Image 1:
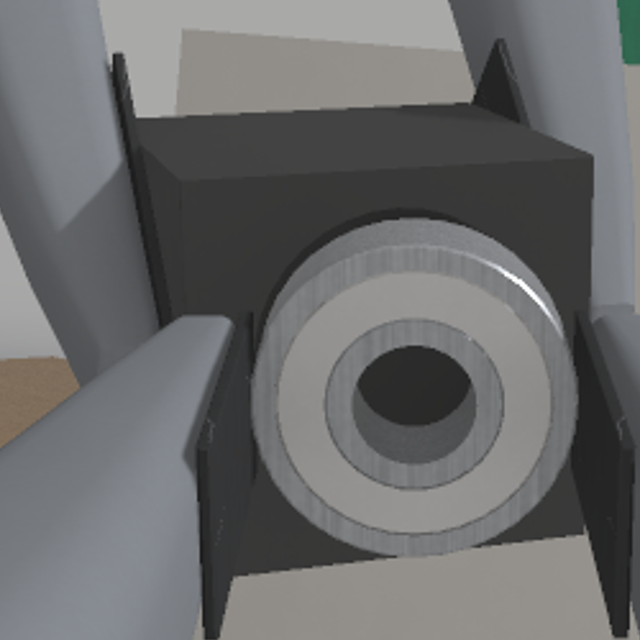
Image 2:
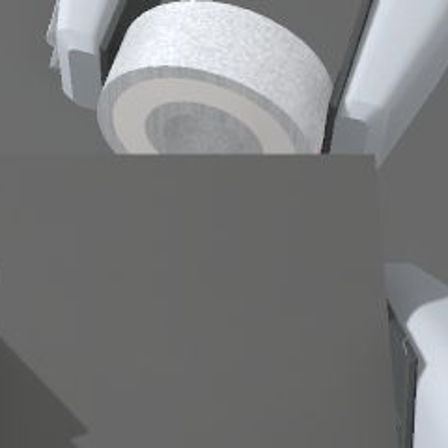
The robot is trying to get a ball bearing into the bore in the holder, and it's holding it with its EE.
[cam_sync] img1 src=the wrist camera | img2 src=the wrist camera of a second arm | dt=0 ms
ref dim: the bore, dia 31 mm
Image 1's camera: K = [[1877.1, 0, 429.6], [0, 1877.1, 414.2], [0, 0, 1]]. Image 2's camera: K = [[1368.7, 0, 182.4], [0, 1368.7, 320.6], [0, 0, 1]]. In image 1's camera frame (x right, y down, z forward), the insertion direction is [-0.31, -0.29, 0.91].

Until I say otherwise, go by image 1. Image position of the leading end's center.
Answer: (413, 370)

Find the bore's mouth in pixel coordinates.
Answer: (397, 353)

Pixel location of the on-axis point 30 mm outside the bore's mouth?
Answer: (494, 439)

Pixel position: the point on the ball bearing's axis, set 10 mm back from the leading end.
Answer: (414, 401)

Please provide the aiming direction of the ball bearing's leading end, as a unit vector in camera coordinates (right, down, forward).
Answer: [-0.01, -0.31, 0.95]

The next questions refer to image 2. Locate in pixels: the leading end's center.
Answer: (203, 142)

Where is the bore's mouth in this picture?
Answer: (184, 240)

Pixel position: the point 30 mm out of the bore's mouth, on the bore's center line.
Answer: (184, 56)

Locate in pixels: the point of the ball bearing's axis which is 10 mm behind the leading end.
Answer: (224, 84)

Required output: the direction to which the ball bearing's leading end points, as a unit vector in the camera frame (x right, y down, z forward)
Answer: [-0.30, 0.84, -0.45]

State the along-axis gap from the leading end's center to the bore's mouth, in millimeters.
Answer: 13.9

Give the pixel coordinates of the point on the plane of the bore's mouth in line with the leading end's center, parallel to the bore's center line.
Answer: (204, 231)

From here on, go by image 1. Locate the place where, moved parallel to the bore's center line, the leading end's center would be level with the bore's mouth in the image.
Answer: (373, 334)

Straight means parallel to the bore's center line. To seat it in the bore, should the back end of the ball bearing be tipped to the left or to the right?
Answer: right

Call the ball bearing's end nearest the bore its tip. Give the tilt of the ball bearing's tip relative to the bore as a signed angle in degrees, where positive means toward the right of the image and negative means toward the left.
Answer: +17°

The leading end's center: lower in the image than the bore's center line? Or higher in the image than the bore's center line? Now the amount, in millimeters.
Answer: 2.3 mm higher

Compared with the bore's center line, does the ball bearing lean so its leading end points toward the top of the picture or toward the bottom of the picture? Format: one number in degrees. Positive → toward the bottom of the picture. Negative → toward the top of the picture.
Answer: 0

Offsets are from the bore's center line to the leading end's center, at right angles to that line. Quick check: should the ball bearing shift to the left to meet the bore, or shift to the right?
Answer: It should shift to the right.
